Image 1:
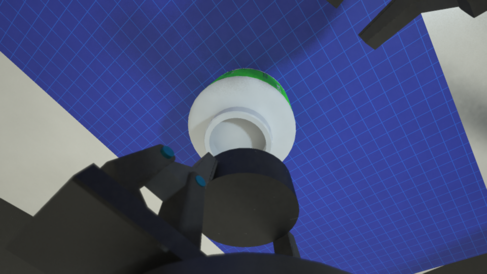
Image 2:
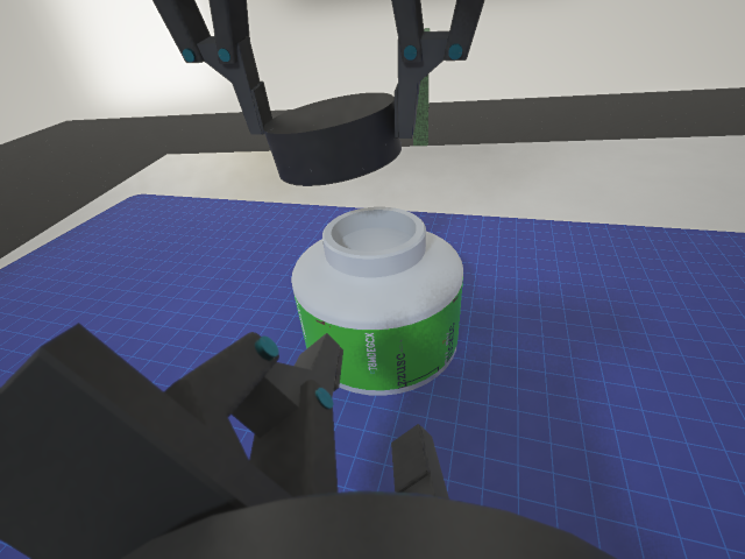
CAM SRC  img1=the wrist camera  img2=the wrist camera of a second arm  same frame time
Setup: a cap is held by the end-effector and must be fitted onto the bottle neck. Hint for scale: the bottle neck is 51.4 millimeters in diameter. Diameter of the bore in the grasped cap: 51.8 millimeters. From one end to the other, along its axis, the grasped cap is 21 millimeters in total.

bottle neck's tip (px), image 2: [373, 228]
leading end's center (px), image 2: [339, 159]
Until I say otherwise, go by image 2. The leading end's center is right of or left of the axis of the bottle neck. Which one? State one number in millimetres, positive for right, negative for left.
-13
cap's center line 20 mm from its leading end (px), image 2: [328, 113]
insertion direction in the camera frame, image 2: [0.07, 0.81, 0.59]
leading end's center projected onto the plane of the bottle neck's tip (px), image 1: [249, 157]
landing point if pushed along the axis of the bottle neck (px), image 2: [347, 227]
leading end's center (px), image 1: [244, 186]
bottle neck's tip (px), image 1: [237, 145]
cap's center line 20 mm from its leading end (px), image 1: [244, 213]
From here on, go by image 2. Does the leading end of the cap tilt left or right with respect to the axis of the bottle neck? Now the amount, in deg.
right, 6.9°
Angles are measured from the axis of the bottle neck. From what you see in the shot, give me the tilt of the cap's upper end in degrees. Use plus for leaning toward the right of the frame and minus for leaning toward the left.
-6.9°
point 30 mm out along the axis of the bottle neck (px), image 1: [231, 167]
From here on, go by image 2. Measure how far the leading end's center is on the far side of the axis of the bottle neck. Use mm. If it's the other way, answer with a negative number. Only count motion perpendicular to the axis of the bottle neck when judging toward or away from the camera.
4
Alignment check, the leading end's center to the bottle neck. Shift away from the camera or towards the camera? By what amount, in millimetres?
towards, 4 mm
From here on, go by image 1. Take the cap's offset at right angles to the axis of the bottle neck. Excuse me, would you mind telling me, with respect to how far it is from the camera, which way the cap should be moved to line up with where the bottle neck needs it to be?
Nearer the camera
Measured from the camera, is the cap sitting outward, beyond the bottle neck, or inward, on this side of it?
Outward
